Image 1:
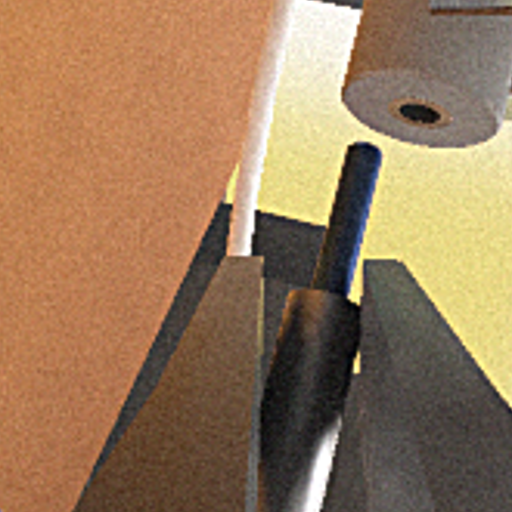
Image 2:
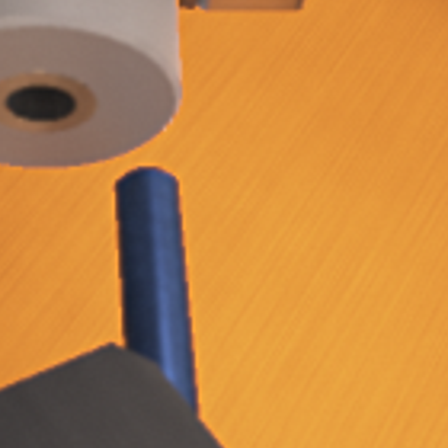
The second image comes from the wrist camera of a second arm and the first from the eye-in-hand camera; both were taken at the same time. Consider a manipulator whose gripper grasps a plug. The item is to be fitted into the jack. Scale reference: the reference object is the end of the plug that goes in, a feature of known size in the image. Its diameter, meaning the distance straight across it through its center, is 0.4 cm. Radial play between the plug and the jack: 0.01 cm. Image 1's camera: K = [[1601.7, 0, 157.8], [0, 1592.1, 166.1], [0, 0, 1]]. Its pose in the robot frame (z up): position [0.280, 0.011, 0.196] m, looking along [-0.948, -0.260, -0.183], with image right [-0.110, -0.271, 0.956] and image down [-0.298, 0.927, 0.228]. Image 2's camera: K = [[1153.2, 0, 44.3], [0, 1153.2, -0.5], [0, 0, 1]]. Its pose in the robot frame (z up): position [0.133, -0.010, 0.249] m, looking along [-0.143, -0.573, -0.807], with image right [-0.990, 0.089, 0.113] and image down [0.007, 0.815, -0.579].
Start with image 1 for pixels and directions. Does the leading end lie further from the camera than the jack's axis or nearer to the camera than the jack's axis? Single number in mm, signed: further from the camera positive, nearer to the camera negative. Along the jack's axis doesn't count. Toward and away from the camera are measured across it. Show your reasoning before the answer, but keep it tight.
Image 1: leading end at (366, 146), jack at (419, 113)
Image 2: leading end at (145, 176), jack at (40, 103)
Let g be the gap along the axis, d the offset away from image 1's camera, and s the offset to the right in image 1
s ≈ -4.5 mm
In image 1 it looks 4.7 mm out along the axis: 0.9 g + 0.43 d + 0.01 s = 4.7
In image 2 it looks 6.6 mm across the axis (right is positive): 0.99 d + 0.14 s = 6.6
Solving: g = 1.8 mm, d = 7.3 mm
Final answer: +7.3

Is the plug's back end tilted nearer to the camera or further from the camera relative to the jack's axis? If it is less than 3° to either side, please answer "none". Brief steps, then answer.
If it were straight, the plug would be seen about 66° from end-on
It's seen about 68° from end-on
Its back end leans 68 - 66 = 2° further from the camera, so its leading end points nearer to the camera
Final answer: none
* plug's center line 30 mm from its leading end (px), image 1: (299, 415)
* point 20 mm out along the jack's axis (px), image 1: (377, 292)
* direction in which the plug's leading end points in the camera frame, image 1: [0.26, -0.90, 0.33]
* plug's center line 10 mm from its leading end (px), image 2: (157, 334)
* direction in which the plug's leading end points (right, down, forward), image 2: [-0.01, -0.80, 0.59]
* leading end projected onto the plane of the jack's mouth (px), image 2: (144, 152)
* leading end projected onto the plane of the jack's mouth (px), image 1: (369, 132)
